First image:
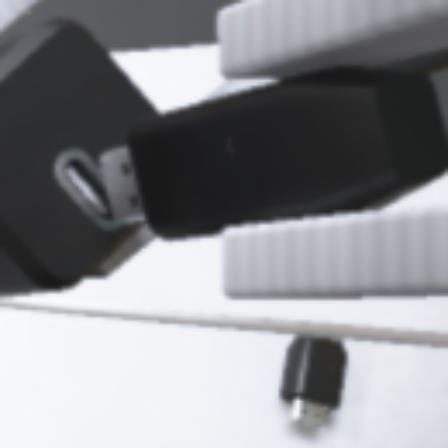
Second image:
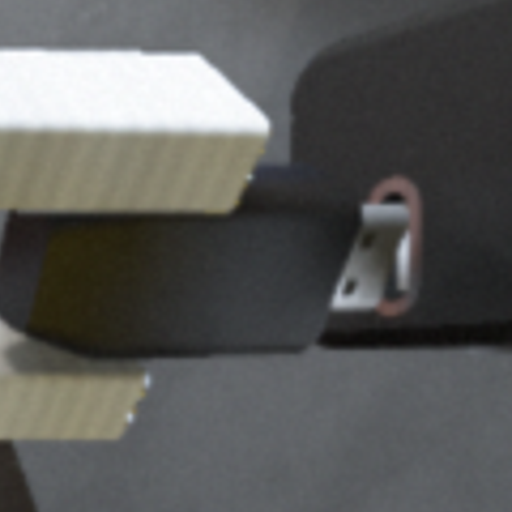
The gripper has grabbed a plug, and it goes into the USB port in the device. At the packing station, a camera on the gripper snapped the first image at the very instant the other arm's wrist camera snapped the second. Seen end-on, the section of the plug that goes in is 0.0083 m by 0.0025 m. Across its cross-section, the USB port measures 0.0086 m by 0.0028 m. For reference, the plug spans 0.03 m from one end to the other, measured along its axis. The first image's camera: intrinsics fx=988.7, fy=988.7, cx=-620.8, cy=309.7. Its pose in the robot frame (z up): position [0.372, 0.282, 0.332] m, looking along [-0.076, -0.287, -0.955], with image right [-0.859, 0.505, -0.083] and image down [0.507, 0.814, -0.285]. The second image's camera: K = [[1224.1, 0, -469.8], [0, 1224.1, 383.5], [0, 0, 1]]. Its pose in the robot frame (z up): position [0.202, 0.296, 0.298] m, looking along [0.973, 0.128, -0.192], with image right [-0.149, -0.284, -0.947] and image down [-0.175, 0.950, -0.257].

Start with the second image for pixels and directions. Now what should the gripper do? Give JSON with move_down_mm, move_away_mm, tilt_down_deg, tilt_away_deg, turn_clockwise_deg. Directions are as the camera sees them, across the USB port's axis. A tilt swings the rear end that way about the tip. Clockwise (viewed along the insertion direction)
{"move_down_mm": -0.9, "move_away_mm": 1.1, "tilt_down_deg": -2, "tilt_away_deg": 1, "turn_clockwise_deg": -27}
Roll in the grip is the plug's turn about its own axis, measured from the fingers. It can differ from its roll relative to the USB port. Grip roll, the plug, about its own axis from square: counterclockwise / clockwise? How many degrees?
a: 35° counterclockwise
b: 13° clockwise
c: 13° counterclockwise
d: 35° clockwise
c
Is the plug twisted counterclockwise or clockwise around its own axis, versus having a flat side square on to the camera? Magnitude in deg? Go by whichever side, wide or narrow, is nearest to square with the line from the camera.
clockwise, 23°
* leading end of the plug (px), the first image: [115, 187]
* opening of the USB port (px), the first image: [91, 189]
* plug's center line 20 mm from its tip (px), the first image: [291, 152]
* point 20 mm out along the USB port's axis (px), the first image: [253, 150]
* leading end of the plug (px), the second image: [384, 257]
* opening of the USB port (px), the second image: [393, 246]
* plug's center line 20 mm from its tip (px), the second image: [146, 262]
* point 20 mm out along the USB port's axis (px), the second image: [157, 242]
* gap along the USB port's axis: 2 mm
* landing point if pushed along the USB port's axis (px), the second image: [404, 258]
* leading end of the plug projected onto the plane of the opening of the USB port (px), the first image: [103, 190]
